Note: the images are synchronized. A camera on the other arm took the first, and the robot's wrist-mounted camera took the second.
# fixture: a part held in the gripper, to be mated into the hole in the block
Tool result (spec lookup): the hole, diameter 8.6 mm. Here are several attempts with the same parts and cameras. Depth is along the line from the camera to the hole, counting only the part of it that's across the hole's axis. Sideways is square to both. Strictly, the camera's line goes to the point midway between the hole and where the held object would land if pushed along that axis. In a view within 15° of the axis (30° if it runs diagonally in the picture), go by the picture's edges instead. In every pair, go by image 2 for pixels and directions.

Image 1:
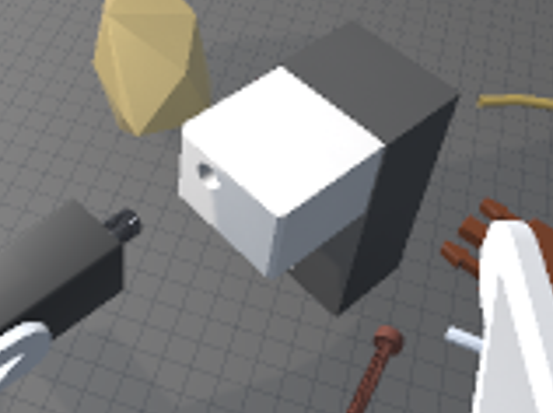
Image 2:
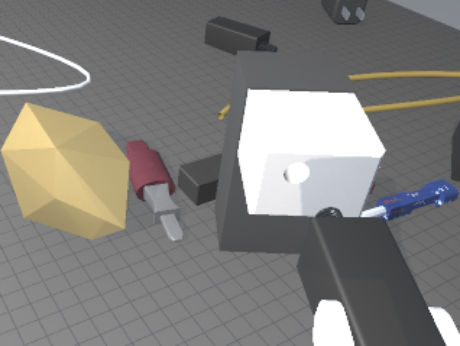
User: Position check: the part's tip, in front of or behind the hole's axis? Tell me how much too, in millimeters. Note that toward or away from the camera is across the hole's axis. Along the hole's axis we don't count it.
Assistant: 4.0 mm in front

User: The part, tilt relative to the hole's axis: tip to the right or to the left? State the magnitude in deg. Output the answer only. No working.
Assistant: 2 deg left

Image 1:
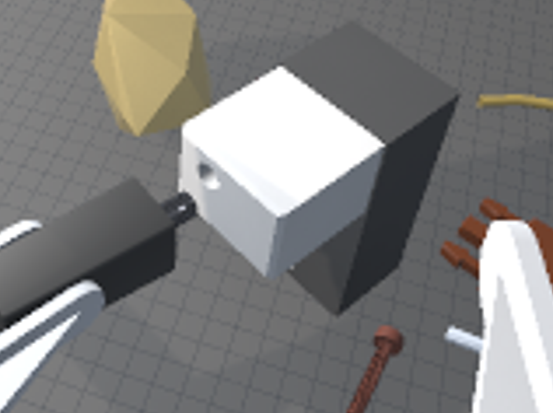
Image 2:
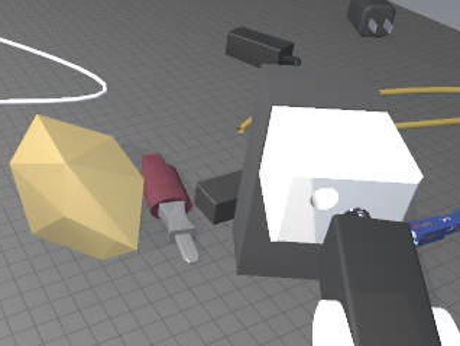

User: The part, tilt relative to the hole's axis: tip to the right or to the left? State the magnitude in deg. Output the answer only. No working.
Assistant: 6 deg right

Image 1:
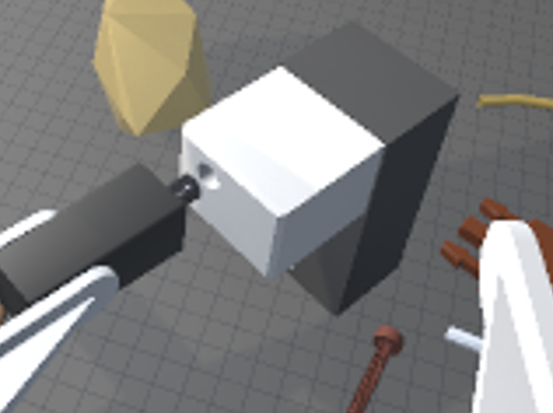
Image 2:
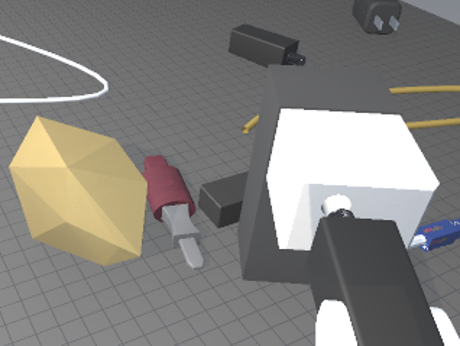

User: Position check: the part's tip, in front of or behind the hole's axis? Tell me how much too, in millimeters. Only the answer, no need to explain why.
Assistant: 0.0 mm

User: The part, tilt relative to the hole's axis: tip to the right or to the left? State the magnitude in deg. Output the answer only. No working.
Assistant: 0 deg

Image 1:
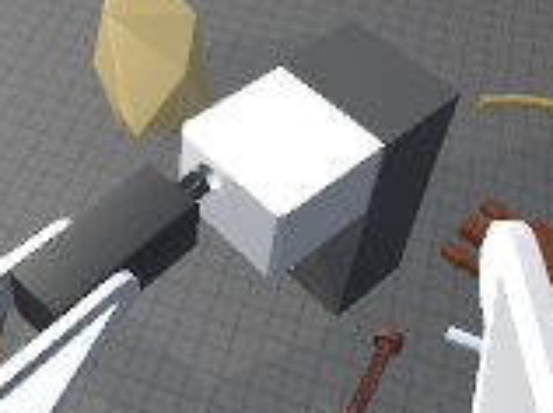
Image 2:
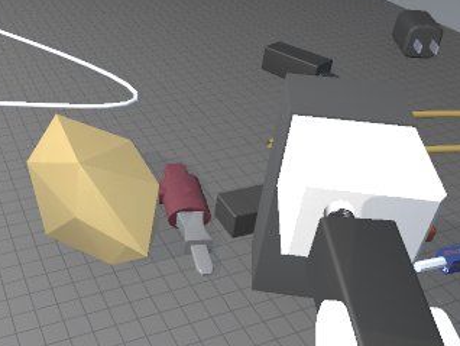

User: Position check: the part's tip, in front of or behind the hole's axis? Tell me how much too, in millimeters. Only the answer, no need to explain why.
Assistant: 0.1 mm behind

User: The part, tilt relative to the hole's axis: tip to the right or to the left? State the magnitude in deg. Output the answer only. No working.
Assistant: 4 deg left

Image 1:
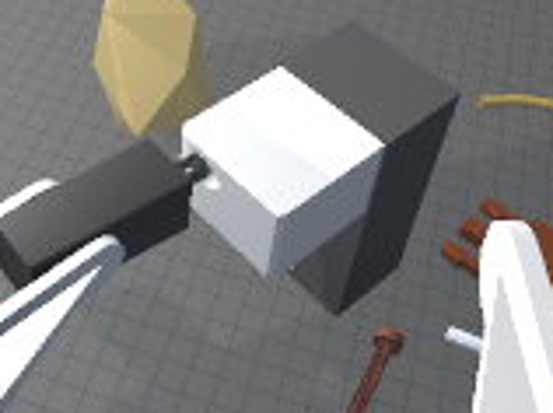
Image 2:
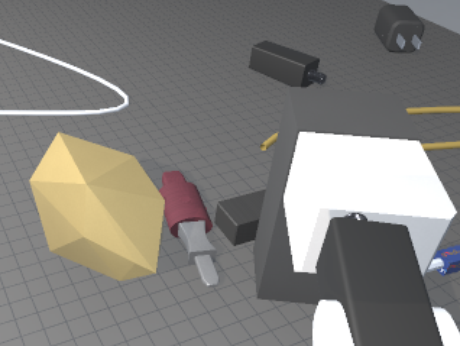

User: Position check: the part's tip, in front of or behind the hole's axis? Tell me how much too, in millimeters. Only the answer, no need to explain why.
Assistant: 5.0 mm in front

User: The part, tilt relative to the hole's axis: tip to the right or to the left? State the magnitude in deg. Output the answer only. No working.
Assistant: 2 deg right

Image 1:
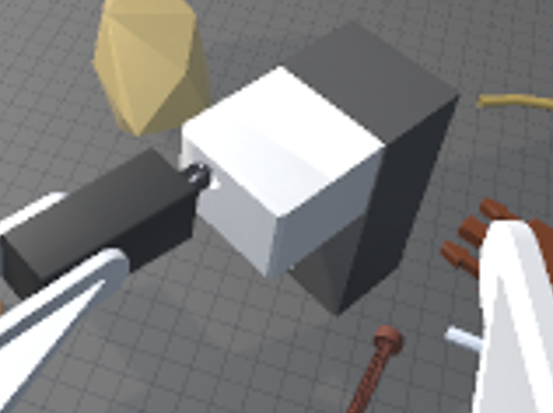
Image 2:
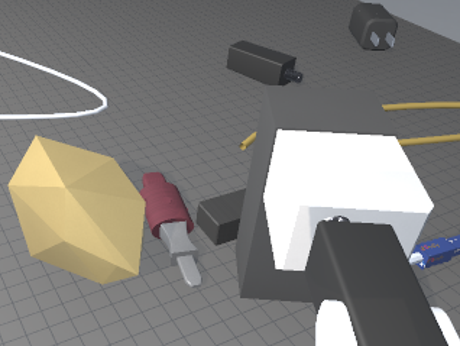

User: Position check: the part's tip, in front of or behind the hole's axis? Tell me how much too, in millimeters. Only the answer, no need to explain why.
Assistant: 2.5 mm in front

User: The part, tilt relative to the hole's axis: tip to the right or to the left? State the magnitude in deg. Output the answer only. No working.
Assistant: 2 deg left
